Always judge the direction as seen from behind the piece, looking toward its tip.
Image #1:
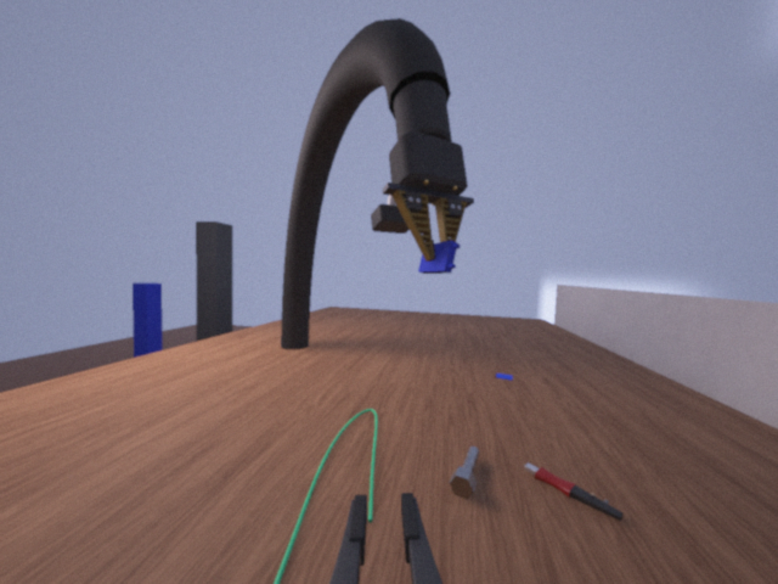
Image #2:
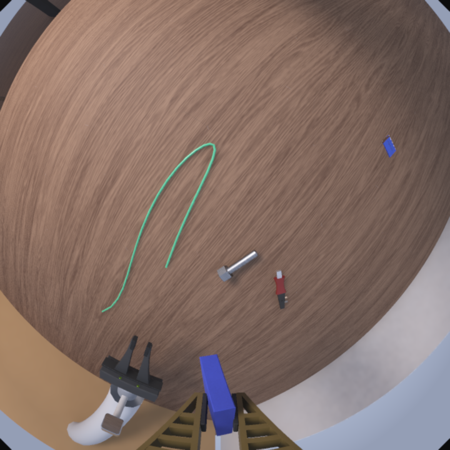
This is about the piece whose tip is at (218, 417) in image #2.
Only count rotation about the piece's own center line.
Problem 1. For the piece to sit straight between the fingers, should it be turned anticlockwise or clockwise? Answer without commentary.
Clockwise
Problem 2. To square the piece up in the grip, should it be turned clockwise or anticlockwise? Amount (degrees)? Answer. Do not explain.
Clockwise, 14 deg
